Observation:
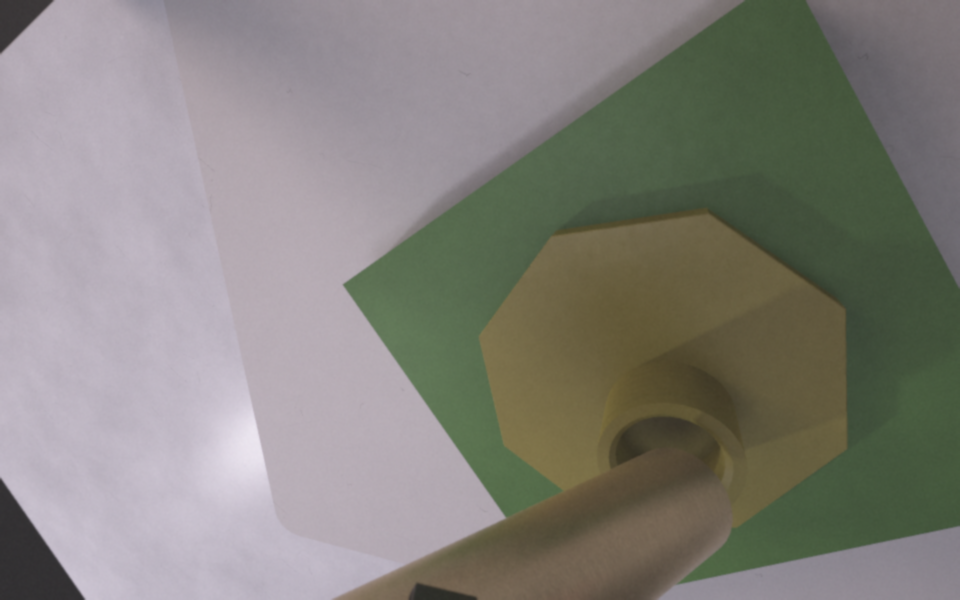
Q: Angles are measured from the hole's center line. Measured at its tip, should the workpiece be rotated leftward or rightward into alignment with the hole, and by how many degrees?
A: Leftward, 28.2°
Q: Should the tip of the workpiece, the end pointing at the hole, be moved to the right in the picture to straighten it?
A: No
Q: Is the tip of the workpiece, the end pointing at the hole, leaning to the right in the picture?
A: Yes
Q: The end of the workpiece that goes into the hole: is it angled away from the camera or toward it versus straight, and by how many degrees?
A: Away from the camera, 16.7°
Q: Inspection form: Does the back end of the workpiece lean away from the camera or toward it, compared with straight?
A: The back end leans 16.7° toward the camera.
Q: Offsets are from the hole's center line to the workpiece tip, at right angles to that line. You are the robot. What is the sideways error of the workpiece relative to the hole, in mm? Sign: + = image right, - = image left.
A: +2.5 mm
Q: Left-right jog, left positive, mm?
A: 2.5 mm
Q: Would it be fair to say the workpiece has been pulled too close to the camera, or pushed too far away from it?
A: pulled
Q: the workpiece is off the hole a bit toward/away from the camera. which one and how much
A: toward, 0.9 mm
